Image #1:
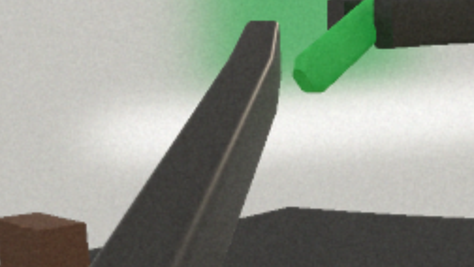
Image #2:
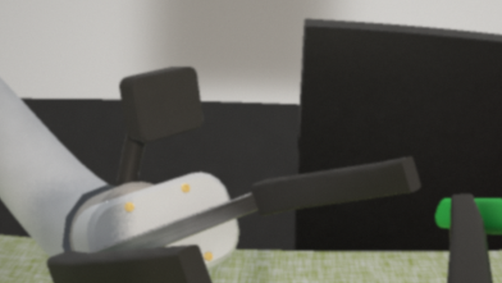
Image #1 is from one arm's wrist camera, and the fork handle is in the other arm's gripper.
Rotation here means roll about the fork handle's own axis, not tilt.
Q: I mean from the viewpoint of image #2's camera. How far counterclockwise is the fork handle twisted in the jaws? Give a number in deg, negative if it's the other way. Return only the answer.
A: -19
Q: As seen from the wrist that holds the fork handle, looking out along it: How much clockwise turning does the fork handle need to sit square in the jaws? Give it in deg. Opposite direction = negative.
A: -19
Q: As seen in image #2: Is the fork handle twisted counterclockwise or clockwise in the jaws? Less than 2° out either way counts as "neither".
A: Clockwise
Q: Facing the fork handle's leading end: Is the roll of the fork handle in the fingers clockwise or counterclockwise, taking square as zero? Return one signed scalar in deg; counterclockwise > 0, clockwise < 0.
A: 19
